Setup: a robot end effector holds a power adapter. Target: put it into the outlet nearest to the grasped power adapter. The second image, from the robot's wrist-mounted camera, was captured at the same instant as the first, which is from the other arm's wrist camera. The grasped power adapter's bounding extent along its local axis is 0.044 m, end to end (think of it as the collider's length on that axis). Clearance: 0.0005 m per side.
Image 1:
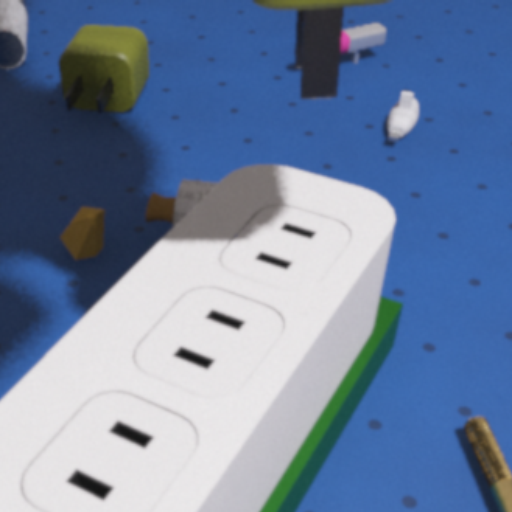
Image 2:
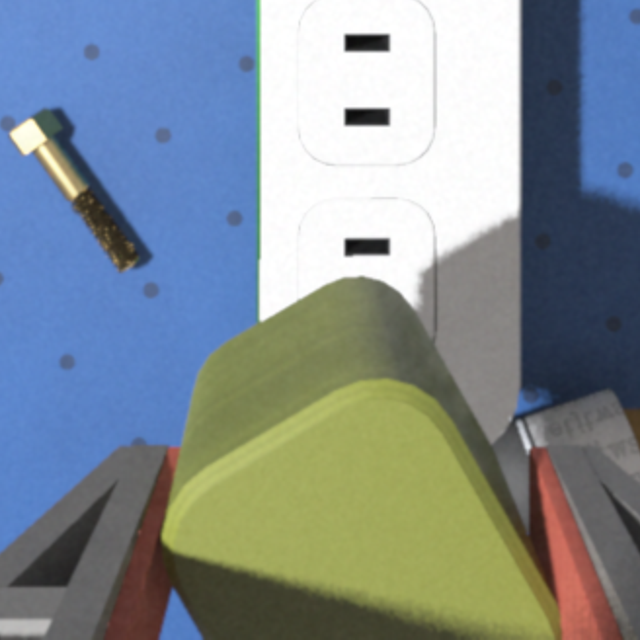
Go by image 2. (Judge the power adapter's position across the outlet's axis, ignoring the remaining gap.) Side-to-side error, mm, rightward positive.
-4.9 mm
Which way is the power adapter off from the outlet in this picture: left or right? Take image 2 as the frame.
left
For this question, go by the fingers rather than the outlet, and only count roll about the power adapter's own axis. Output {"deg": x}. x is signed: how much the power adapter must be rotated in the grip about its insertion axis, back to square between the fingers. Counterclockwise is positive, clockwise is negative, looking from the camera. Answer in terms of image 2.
{"deg": -29}
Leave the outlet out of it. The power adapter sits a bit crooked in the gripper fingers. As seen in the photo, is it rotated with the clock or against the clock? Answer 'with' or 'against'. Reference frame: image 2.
against
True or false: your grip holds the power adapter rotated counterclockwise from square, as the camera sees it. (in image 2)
True
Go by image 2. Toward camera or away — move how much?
6.2 mm away from the camera.
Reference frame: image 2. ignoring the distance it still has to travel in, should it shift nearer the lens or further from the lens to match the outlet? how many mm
further from the lens, 6.2 mm
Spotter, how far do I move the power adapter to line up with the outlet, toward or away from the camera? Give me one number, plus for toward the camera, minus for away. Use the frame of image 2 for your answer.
-6.2 mm
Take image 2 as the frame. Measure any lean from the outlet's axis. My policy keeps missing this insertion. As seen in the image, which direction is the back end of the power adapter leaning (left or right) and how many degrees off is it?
Right, 2 degrees
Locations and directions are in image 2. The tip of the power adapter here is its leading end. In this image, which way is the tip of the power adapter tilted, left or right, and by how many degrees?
Left, 2 degrees
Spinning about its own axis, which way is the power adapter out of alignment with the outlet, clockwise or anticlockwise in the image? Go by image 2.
It's out anticlockwise.
